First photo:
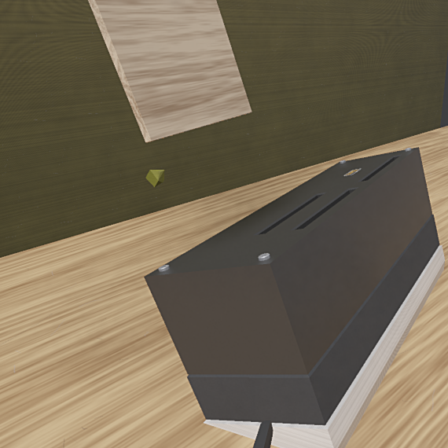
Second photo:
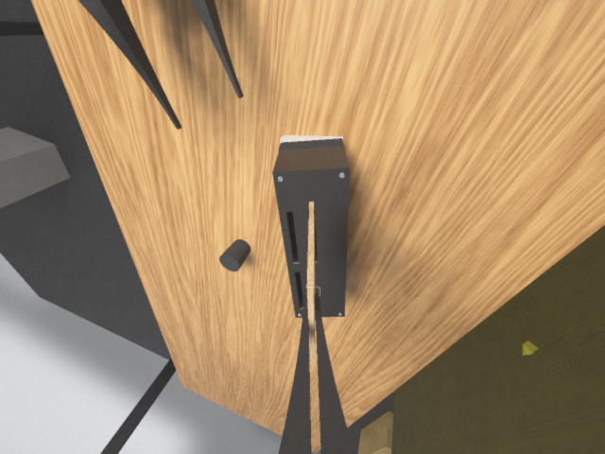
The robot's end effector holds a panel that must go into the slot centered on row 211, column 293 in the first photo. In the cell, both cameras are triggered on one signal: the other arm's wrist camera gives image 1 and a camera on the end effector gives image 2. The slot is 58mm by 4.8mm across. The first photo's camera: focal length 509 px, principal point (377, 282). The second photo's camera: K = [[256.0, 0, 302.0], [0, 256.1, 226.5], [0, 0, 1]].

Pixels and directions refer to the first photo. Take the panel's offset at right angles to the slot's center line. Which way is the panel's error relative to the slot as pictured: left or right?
Left

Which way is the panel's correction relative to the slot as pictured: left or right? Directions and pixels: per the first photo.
Right

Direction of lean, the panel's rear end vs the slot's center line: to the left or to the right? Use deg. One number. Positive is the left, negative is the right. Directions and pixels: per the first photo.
0

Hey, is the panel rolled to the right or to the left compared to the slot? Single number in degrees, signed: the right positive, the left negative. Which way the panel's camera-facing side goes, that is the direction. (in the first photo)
-2

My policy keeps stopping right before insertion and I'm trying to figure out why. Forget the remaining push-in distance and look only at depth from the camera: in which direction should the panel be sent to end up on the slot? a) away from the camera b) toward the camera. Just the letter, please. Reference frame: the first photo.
a

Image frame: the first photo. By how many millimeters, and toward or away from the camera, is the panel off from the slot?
29.3 mm toward the camera.

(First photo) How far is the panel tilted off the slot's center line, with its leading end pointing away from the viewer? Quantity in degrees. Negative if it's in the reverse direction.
0

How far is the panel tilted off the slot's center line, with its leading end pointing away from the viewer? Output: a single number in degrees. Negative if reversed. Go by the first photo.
0
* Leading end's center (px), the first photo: (205, 125)
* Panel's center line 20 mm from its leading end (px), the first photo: (184, 67)
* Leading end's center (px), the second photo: (312, 238)
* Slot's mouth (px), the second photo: (313, 238)
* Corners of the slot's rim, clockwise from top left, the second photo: (308, 211), (314, 211), (317, 262), (312, 262)
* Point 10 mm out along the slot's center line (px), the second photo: (313, 246)
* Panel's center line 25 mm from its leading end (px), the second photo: (312, 265)
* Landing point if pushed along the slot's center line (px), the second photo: (312, 202)
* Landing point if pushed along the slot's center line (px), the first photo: (246, 241)

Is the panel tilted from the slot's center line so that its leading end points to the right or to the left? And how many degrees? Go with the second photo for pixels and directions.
0°
